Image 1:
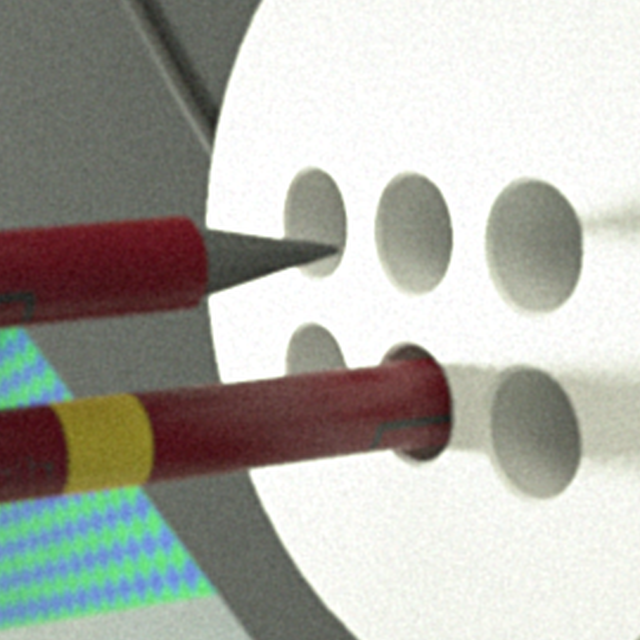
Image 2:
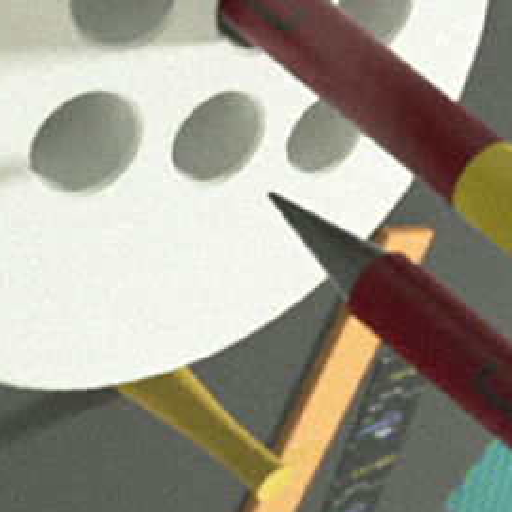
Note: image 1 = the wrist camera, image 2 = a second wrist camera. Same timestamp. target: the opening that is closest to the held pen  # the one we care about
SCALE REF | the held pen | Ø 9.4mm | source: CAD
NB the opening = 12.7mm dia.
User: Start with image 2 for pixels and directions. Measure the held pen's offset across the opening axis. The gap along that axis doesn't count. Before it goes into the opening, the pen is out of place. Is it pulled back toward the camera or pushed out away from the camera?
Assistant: Pulled back
